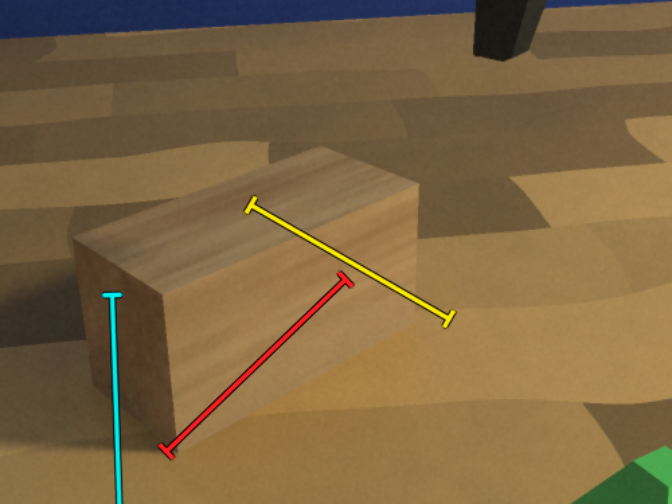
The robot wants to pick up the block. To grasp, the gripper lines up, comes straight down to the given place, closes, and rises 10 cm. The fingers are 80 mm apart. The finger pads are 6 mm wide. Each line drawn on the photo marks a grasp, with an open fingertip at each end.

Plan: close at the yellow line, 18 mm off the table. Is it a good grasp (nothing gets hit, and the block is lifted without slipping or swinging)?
Yes.
